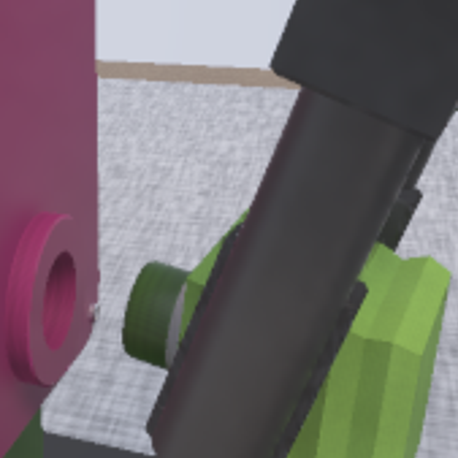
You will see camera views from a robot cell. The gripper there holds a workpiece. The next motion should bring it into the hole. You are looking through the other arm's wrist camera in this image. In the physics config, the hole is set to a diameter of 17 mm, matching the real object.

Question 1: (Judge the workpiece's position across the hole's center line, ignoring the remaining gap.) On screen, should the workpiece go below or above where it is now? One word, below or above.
below
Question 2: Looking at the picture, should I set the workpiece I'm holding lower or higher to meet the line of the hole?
lower
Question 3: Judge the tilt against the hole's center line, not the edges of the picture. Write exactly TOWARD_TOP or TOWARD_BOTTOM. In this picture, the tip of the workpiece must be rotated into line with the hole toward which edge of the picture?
TOWARD_BOTTOM
